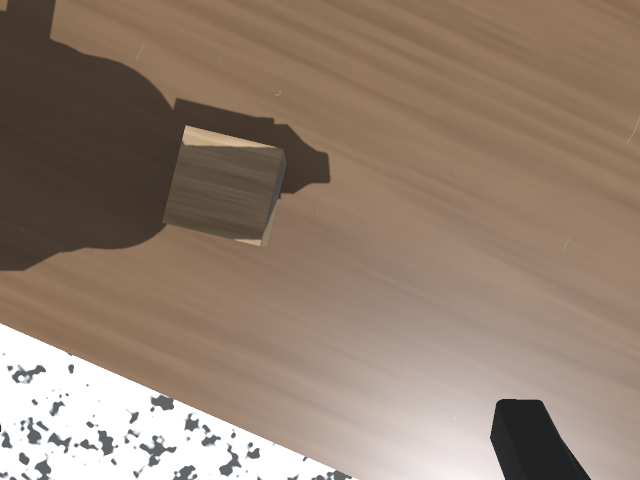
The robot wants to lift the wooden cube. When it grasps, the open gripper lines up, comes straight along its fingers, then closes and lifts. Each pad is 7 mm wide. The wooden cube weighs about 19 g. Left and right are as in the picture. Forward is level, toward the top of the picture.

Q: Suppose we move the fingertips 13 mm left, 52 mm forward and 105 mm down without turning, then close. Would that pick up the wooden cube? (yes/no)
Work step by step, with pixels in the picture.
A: Open fingertips: (113, 180) and (365, 186)
Their height above the table: 15 mm
Way in: clear.
The fingers overlap it by 20 mm from their tips.
Width at the pads: 33 mm
Once gripped, the pads press on it about 5° from head-on.
Weight: about 19 g
Center of mass: (229, 190)
The pads can hold that.
Answer: yes
